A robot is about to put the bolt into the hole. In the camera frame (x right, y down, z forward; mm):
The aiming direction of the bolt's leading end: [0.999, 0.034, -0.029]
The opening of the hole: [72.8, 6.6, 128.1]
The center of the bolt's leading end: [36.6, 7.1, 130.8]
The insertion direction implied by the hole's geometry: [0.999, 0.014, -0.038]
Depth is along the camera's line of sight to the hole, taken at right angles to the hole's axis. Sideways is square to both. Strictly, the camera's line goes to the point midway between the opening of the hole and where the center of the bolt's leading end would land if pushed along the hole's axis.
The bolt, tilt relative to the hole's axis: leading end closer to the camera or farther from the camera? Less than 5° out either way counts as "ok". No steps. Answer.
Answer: ok

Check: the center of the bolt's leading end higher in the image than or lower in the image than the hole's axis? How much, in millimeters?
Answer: 0.9 mm lower

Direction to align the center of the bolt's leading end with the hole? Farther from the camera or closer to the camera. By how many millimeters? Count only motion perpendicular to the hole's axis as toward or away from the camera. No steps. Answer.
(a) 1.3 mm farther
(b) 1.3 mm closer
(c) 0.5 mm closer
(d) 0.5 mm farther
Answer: b

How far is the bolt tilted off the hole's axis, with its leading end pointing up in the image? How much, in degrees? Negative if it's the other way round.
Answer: -1
